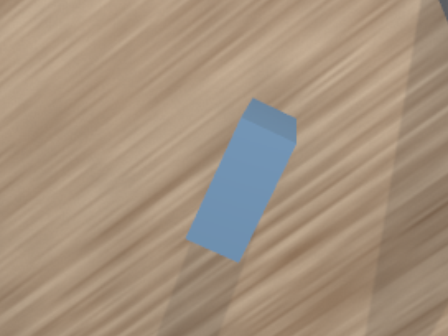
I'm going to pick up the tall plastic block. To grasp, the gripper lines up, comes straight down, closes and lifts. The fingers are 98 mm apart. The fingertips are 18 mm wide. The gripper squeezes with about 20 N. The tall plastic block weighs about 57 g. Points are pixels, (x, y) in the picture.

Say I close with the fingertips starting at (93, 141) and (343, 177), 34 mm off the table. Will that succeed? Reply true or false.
true
